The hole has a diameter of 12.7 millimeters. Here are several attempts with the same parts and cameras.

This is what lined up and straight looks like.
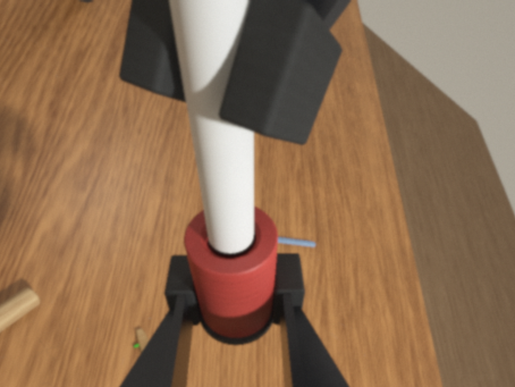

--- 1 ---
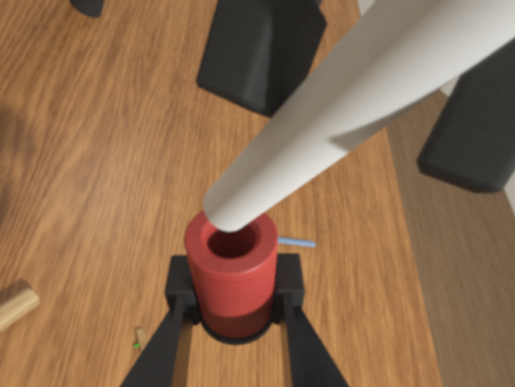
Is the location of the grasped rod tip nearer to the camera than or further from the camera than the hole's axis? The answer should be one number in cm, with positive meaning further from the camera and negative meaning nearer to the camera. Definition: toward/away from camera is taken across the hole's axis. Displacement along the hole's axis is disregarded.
0.0
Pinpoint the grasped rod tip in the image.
[226, 207]
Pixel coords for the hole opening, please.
[230, 235]
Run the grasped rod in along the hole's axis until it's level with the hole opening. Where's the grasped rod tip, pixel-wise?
[229, 235]
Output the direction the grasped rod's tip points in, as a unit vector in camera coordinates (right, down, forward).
[-0.42, 0.18, 0.89]

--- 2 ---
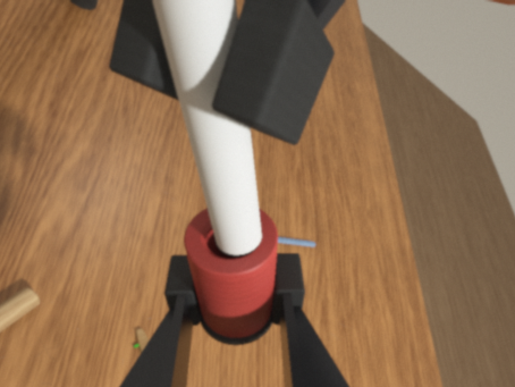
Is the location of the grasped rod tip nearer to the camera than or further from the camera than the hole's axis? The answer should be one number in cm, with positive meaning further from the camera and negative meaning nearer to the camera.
-0.1
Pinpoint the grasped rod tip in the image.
[238, 236]
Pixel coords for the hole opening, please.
[230, 235]
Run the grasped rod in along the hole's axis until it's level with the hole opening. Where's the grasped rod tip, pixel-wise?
[238, 238]
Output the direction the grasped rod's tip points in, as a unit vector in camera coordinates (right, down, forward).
[0.12, 0.58, 0.80]

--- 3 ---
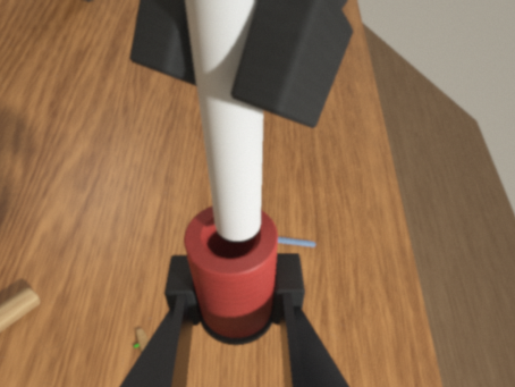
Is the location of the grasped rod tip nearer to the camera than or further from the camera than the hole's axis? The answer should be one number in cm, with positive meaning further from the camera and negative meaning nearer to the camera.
0.2
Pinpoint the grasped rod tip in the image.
[237, 222]
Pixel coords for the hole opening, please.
[230, 235]
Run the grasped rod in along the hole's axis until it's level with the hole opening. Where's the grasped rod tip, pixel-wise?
[237, 227]
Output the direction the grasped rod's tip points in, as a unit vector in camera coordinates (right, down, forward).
[0.03, 0.55, 0.84]

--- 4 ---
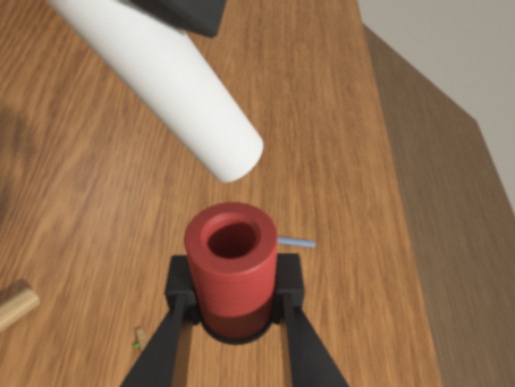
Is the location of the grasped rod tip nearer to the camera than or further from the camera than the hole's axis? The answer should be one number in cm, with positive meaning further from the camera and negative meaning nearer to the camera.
-0.2
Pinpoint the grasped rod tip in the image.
[236, 157]
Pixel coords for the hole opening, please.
[230, 235]
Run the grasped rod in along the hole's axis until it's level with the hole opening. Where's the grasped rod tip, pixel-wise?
[240, 240]
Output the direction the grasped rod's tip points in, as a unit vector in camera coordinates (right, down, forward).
[0.55, 0.43, 0.72]

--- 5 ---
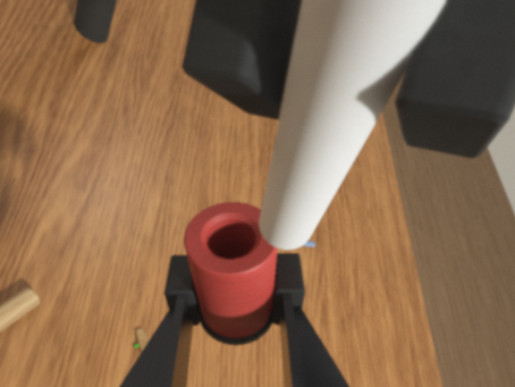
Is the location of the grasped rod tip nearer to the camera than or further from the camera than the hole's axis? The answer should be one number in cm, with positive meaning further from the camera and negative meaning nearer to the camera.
-0.7
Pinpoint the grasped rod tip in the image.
[285, 224]
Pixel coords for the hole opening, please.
[230, 235]
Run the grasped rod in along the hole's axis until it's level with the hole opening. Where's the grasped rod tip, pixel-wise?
[281, 259]
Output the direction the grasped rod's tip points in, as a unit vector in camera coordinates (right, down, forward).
[-0.03, 0.28, 0.96]

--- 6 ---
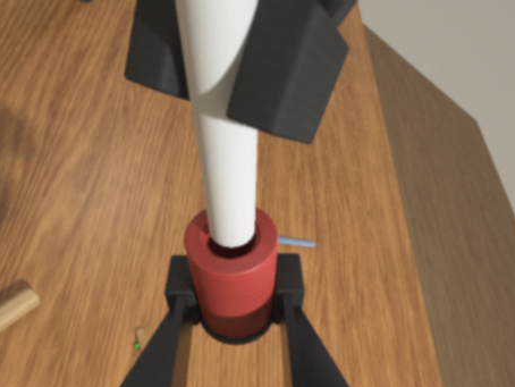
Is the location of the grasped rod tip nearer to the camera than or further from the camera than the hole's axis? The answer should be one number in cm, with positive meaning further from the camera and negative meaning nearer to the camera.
0.2
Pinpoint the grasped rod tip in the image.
[231, 228]
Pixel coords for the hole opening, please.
[230, 235]
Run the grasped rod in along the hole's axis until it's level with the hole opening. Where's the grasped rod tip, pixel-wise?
[231, 229]
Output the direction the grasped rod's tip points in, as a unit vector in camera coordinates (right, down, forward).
[0.02, 0.50, 0.87]
